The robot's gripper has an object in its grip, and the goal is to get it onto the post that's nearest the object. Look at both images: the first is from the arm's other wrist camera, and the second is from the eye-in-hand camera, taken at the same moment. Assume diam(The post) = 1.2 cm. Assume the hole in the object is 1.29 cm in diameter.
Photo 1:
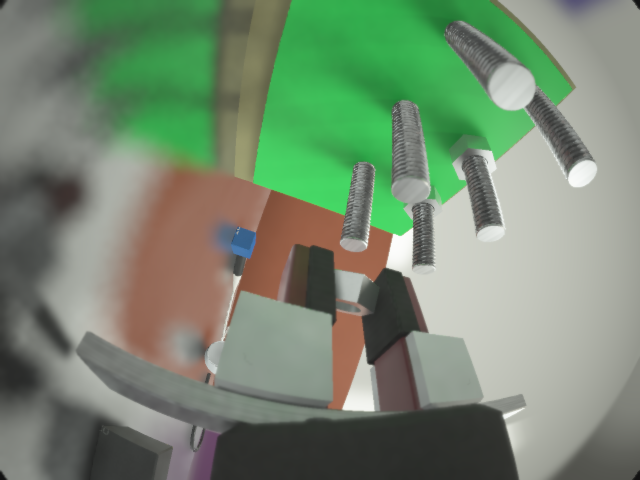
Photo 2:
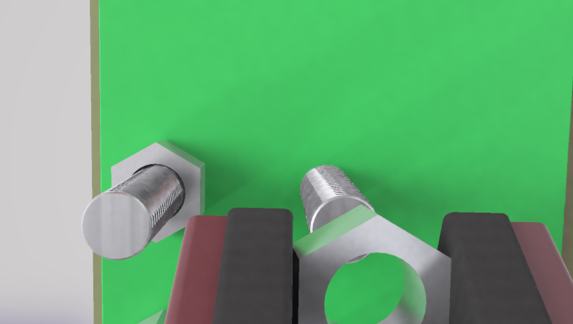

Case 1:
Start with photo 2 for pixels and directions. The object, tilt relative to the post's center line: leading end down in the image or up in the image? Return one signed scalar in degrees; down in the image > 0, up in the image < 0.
2

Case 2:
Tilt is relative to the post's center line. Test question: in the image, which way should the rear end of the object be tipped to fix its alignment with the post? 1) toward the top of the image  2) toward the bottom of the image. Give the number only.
2
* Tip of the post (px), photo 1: (353, 245)
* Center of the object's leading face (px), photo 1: (350, 281)
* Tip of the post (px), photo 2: (345, 230)
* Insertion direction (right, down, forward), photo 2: [-0.01, -0.11, 0.99]
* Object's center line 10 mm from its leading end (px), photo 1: (343, 306)
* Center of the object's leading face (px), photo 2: (358, 282)

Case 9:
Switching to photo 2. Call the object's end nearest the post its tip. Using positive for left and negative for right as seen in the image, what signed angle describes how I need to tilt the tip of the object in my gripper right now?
-5°
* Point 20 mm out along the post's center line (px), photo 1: (345, 291)
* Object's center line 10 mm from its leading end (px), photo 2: (375, 303)
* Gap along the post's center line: 17 mm
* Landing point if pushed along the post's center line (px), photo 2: (346, 253)

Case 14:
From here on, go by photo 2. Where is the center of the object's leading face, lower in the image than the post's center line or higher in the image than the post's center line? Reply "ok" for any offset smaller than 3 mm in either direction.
Lower

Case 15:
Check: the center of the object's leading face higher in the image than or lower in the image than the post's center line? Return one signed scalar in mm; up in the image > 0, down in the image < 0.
-4
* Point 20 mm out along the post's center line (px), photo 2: (360, 261)
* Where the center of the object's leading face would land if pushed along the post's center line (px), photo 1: (356, 241)
